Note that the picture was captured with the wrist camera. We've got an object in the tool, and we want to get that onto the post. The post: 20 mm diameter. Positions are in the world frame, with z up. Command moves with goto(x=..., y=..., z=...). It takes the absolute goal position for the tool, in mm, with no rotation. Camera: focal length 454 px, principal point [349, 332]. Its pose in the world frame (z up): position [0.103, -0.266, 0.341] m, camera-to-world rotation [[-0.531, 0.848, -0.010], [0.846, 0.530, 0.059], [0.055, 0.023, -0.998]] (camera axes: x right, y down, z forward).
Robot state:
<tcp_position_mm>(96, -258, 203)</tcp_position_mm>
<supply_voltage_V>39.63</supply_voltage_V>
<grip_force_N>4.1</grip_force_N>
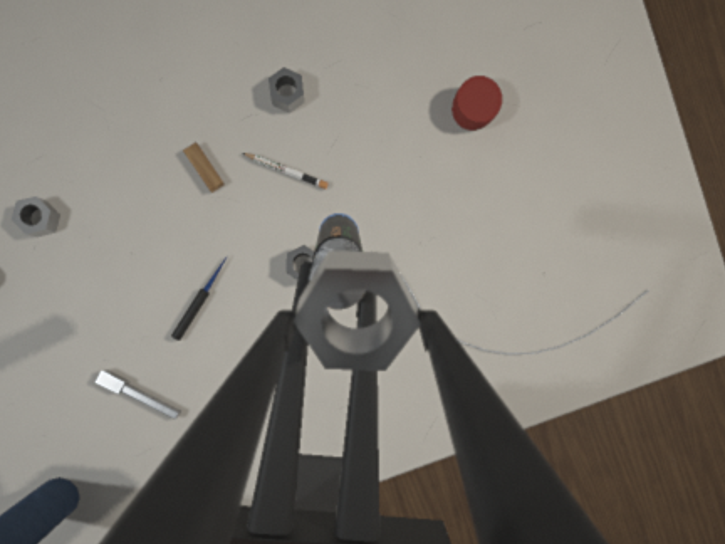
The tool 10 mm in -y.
goto(x=96, y=-268, z=203)
